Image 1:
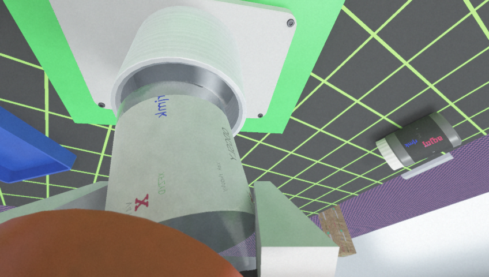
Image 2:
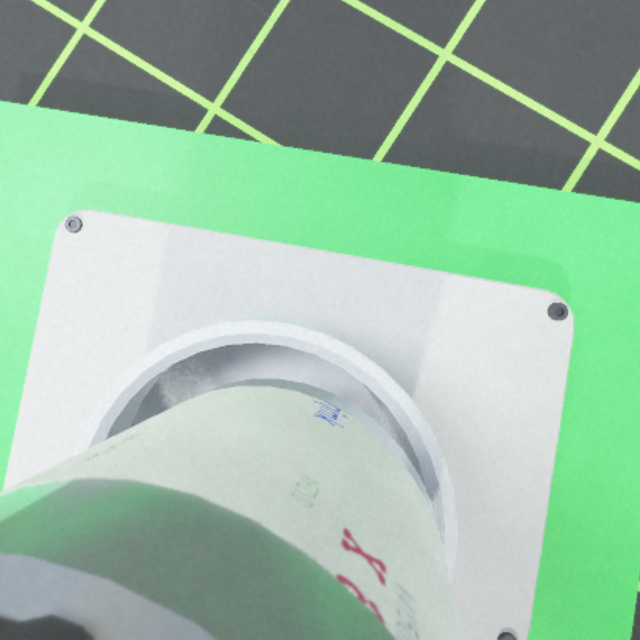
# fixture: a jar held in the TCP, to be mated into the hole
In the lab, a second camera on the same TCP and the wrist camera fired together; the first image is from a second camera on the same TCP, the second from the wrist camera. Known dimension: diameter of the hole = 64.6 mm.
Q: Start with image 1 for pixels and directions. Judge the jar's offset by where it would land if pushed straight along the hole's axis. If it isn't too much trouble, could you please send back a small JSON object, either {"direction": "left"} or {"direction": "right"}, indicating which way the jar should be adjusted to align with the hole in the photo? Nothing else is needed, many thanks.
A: {"direction": "right"}
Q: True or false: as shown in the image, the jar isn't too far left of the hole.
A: False
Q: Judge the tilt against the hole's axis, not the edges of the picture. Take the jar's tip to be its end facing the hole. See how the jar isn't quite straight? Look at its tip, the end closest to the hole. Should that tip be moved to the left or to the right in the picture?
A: Right
